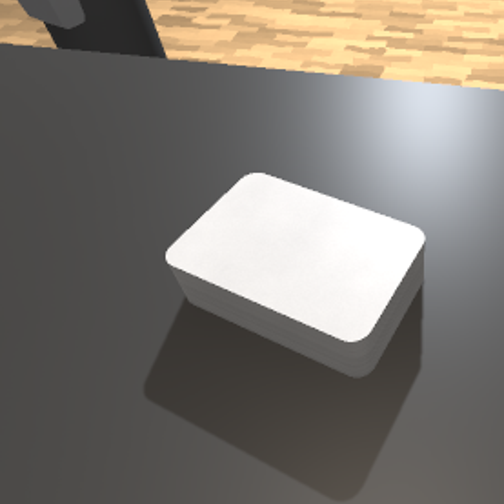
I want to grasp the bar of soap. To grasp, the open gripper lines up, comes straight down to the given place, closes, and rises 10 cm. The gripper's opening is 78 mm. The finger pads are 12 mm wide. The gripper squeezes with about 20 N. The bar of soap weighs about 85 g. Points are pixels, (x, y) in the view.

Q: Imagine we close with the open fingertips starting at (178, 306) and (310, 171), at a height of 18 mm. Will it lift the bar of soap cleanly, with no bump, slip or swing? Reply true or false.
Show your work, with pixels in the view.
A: Way in: clear.
The fingers overlap it by 6 mm from their tips.
Width at the pads: 52 mm
Once gripped, the pads press on it head-on.
Weight: about 85 g
Center of mass: (302, 265), 24 mm horizontally from the middle of where it's gripped
The pads can hold that.
Answer: true
